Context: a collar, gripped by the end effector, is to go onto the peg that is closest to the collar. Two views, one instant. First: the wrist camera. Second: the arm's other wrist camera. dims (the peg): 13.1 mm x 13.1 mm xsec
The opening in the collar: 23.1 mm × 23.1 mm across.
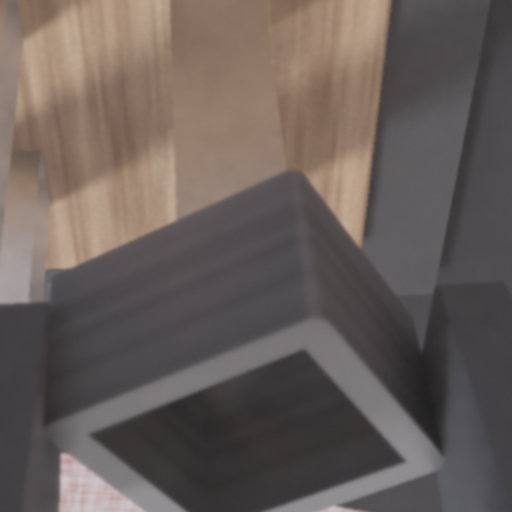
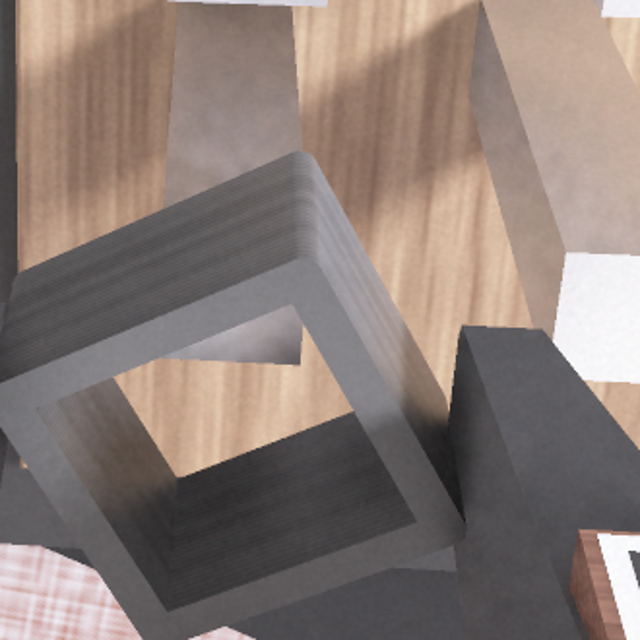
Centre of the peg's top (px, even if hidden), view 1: (239, 320)
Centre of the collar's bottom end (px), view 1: (238, 301)
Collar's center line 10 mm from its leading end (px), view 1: (245, 376)
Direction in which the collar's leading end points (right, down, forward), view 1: [-0.08, -0.72, 0.69]
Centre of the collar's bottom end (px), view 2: (230, 341)
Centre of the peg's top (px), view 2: (231, 300)
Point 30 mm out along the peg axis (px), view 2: (230, 511)
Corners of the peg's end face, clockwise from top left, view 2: (160, 233), (309, 240), (300, 365), (156, 358)
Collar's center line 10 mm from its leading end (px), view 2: (228, 404)
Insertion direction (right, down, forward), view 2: [0.09, -0.44, 0.89]
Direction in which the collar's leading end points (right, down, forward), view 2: [0.11, -0.44, 0.89]
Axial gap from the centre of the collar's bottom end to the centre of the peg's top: 0.5 mm
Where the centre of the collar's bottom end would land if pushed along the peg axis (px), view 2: (230, 338)
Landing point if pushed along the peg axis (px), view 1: (238, 297)
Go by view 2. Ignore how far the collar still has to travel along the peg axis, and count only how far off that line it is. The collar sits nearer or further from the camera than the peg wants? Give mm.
Further, 4.0 mm.
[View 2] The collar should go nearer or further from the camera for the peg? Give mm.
Nearer, 4.0 mm.
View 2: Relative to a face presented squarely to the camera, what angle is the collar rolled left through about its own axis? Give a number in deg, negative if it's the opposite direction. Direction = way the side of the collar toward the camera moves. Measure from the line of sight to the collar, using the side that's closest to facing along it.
29
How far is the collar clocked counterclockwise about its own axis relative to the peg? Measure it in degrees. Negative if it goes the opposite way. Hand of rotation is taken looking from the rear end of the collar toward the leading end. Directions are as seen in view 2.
30
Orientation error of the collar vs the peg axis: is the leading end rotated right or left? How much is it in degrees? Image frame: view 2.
1° right
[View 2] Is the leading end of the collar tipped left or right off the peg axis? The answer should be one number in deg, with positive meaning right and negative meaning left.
1
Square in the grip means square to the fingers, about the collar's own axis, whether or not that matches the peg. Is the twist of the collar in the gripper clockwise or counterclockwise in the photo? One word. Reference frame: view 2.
counterclockwise
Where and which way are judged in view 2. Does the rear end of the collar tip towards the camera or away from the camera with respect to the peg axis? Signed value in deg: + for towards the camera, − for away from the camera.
0
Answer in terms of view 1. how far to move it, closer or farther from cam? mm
farther, 4.0 mm
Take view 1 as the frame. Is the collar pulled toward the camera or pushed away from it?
pulled
